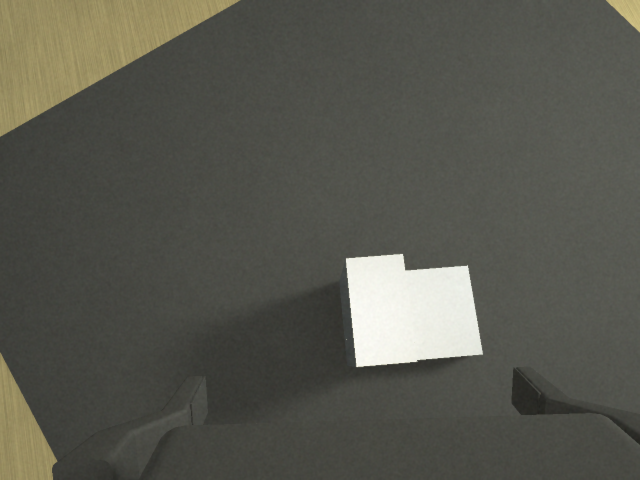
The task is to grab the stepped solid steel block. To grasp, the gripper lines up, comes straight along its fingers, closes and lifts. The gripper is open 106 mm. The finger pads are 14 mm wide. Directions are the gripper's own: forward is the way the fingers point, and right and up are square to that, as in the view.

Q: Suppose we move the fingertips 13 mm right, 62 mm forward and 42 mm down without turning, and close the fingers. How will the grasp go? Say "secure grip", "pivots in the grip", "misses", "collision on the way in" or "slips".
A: misses

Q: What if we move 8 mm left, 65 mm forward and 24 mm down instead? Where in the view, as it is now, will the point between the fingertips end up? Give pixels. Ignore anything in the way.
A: [329, 369]

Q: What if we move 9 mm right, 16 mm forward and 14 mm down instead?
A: [379, 403]
